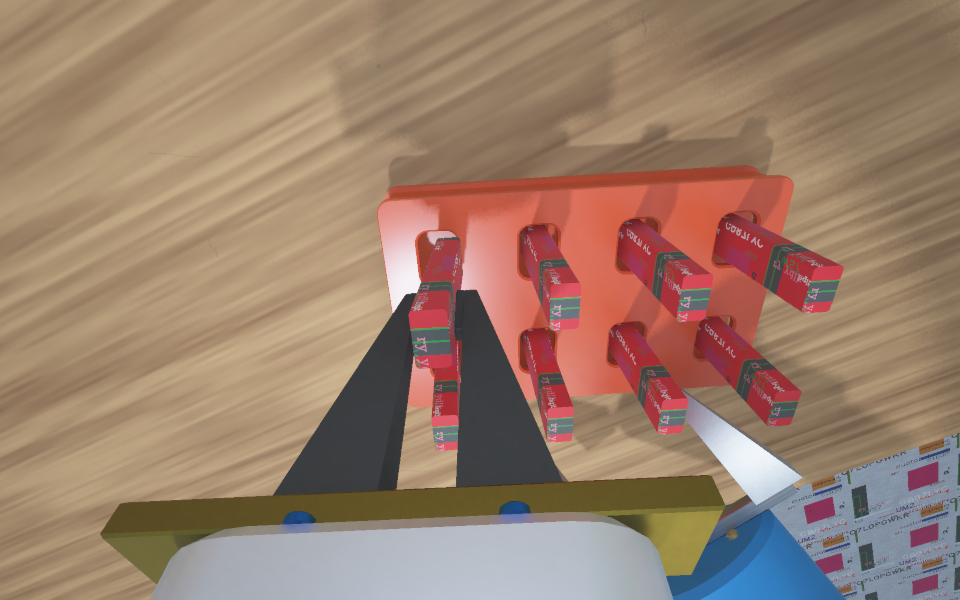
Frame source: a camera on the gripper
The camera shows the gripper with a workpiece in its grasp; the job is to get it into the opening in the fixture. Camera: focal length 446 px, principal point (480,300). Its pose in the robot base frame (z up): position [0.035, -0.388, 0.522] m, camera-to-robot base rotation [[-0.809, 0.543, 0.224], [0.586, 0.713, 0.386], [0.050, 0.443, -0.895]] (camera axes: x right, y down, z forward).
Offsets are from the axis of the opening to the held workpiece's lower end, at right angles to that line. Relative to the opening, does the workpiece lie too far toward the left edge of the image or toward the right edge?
It lies too far toward the right edge.
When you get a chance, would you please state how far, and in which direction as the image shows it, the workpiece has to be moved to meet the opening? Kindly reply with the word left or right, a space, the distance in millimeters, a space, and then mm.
left 4 mm
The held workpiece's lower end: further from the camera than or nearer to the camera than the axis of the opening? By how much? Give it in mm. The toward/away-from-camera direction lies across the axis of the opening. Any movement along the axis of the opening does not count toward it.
3 mm nearer
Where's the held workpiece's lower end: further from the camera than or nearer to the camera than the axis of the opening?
nearer
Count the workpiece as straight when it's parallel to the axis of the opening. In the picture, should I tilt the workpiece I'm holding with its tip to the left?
Yes
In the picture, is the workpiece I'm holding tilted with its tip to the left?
No
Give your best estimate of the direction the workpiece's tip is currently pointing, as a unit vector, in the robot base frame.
[0.00, 0.09, -1.00]
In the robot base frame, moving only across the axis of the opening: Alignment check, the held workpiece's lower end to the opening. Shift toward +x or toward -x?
+x
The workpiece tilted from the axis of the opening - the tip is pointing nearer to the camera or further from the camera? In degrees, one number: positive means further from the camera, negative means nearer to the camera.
4
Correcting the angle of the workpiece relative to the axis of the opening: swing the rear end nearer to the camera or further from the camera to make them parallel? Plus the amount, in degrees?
4 deg further
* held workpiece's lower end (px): (449,257)
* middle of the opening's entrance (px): (438,259)
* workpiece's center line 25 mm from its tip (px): (444,279)
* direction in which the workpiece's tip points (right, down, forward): [0.00, -0.38, 0.93]
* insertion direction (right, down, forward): [-0.05, -0.44, 0.89]
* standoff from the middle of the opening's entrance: 5 mm
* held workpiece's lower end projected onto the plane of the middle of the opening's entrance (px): (449,253)
